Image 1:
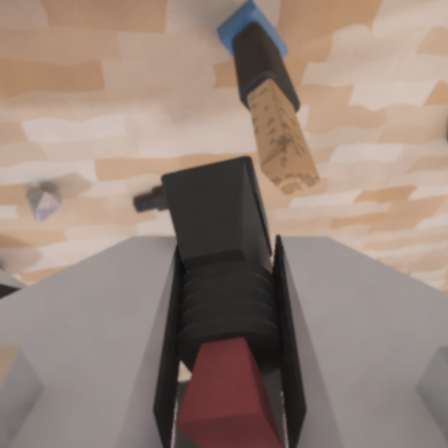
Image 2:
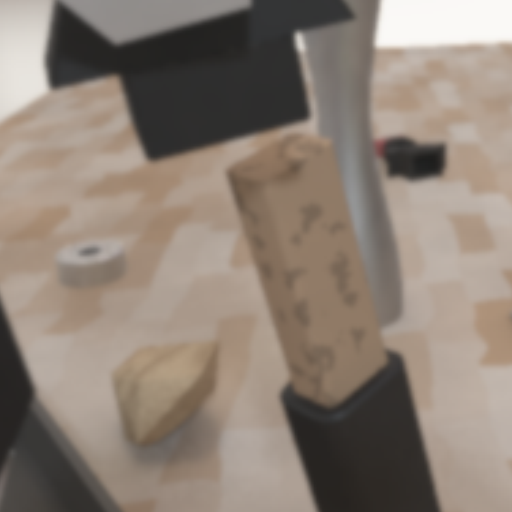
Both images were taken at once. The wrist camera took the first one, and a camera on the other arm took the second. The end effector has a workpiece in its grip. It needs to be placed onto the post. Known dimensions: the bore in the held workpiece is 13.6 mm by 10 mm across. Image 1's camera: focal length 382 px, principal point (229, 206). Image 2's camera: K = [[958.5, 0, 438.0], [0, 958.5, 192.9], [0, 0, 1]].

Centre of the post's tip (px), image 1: (290, 174)
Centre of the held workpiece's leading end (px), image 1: (223, 197)
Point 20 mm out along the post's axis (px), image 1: (308, 237)
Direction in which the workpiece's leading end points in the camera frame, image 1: [-0.05, -0.70, 0.71]
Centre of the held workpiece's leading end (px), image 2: (219, 121)
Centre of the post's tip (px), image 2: (278, 155)
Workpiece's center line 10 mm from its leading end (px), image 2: (199, 35)
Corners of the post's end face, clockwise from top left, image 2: (221, 170), (291, 131), (335, 140), (264, 182)
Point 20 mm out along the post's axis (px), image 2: (237, 10)
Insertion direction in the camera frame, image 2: [0.18, 0.88, 0.45]
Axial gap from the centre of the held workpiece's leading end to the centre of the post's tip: 12.1 mm
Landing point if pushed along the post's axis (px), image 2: (248, 214)
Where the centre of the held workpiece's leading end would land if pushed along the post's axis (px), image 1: (222, 162)
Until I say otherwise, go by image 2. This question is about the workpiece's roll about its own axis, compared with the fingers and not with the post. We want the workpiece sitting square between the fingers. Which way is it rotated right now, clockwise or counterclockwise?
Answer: Right now it's rotated counterclockwise, by 14°.
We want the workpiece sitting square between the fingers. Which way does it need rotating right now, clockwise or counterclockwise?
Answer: It needs rotating clockwise, by 14°.
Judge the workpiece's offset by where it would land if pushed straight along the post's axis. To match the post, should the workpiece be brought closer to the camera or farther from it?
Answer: Farther
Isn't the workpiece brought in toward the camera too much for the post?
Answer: Yes
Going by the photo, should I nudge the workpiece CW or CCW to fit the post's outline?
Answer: Nudge it 26° CCW.
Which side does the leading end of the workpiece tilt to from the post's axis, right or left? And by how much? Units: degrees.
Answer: 3° left
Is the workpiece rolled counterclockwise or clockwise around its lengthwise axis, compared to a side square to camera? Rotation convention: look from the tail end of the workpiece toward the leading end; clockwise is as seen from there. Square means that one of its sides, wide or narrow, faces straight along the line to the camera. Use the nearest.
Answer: Counterclockwise
